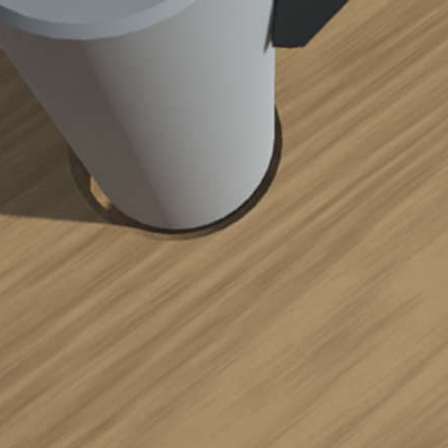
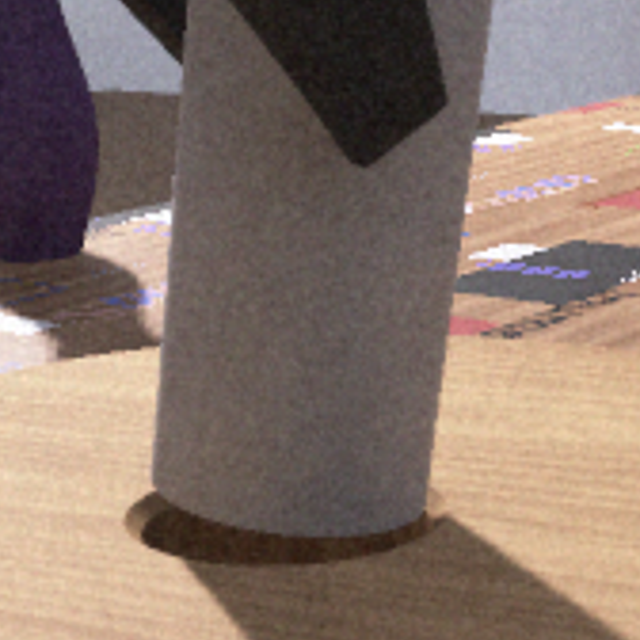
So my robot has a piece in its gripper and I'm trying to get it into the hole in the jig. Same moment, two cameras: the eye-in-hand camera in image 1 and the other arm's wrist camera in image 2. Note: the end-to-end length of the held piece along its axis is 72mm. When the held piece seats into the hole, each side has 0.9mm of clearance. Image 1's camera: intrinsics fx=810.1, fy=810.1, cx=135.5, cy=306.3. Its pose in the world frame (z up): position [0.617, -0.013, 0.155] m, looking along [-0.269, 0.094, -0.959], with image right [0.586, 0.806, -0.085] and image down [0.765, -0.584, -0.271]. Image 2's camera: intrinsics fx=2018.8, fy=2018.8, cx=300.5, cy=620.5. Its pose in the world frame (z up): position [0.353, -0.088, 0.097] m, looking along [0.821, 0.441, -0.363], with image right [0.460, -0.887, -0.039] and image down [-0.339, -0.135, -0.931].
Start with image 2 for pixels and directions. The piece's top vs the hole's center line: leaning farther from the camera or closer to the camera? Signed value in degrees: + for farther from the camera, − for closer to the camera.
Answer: -1.2

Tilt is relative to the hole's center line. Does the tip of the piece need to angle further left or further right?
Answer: Further right

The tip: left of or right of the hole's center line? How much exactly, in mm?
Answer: right, 0.4 mm

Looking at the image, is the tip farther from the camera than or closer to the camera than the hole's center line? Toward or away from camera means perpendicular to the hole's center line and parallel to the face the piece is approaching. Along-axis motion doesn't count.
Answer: farther

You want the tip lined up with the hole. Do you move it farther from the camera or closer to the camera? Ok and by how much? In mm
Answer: closer, 1.3 mm
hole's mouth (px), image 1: (173, 140)
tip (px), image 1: (179, 138)
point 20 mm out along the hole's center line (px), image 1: (168, 81)
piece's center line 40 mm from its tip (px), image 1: (145, 29)
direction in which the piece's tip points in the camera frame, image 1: [0.16, 0.15, 0.97]
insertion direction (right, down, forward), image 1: [0.09, 0.27, 0.96]
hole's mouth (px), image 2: (286, 511)
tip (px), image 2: (288, 487)
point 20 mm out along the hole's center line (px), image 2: (279, 350)
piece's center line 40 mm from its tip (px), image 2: (323, 156)
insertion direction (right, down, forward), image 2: [0.04, 0.93, 0.36]
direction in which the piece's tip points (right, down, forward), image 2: [-0.10, 0.92, 0.38]
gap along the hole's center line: 2.5 mm
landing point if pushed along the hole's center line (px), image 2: (289, 507)
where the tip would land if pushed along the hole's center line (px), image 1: (179, 144)
